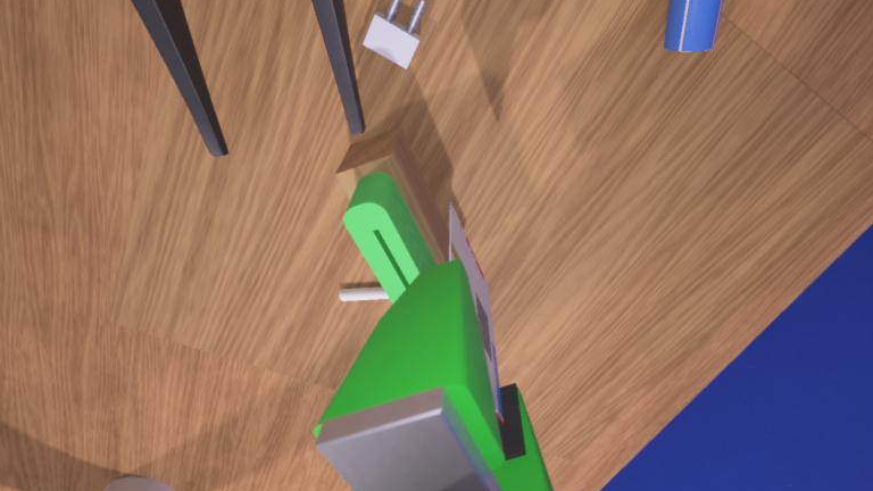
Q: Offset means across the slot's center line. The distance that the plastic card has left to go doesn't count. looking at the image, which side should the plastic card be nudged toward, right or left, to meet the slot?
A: left
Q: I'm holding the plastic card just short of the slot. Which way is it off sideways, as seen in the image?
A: Right.
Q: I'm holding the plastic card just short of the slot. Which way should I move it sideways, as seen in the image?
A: Left.
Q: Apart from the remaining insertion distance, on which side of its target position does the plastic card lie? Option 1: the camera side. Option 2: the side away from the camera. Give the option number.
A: 1
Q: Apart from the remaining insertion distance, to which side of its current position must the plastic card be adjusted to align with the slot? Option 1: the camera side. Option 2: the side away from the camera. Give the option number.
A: 2
